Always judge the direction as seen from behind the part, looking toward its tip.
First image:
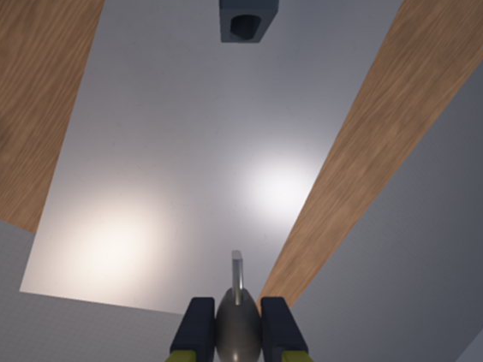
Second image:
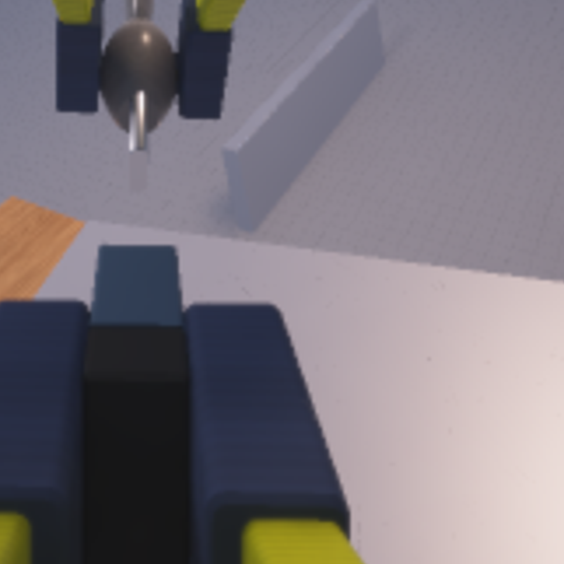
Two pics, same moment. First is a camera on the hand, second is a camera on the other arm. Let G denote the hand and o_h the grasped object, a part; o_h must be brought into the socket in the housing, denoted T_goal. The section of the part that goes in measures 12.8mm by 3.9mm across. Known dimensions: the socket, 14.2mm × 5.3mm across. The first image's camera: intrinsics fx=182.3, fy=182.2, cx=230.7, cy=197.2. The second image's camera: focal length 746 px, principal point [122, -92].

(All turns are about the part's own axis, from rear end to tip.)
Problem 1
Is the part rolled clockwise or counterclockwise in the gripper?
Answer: Clockwise
